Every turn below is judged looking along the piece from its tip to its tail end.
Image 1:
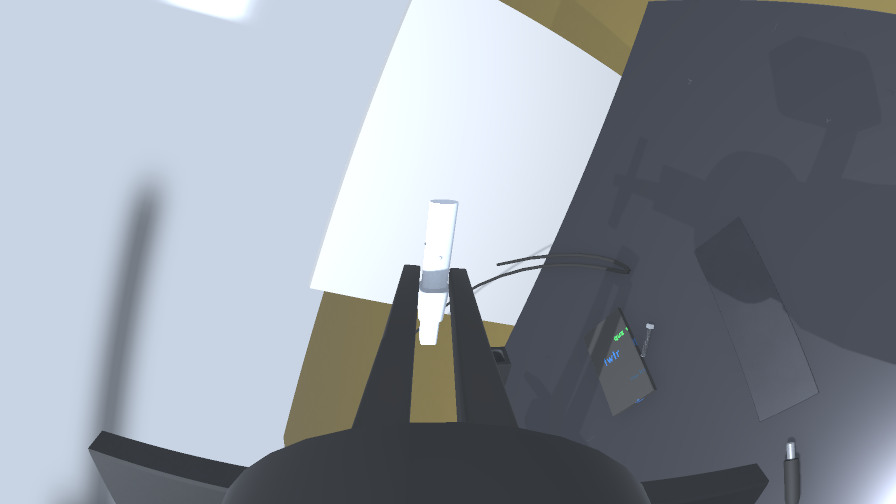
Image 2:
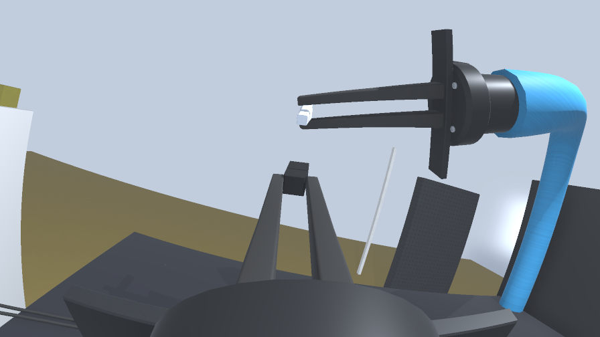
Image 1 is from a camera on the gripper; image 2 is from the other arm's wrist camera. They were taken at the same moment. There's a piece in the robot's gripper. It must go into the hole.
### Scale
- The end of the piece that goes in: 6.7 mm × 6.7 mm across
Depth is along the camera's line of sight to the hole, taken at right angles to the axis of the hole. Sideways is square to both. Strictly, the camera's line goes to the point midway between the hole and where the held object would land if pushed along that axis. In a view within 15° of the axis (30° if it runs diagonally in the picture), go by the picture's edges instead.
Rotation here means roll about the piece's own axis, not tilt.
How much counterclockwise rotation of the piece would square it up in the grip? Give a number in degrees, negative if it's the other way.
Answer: +10
